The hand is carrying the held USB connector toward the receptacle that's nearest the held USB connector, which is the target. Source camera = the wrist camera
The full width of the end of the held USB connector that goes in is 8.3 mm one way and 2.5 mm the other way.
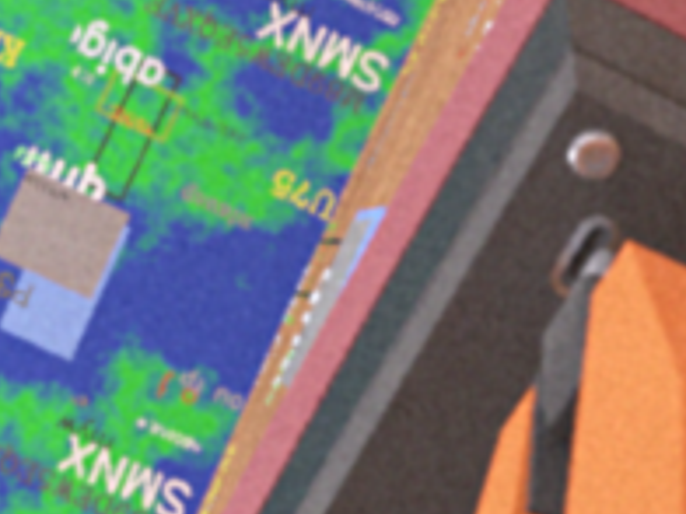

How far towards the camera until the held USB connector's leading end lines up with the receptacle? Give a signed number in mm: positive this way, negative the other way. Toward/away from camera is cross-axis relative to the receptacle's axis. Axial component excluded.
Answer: 0.6
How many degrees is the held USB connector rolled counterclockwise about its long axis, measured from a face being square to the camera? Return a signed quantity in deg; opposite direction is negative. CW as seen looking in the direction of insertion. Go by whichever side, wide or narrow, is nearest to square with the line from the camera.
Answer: -27
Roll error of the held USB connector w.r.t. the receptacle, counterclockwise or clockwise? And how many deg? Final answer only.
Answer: 1° counterclockwise
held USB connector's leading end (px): [591, 278]
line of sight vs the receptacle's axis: 28°
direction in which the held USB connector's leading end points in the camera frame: [-0.01, -0.54, 0.84]
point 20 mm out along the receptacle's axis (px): [593, 349]
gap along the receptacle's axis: 3.8 mm
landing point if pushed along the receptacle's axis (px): [590, 262]
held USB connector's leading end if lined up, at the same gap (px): [587, 273]
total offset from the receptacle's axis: 0.8 mm
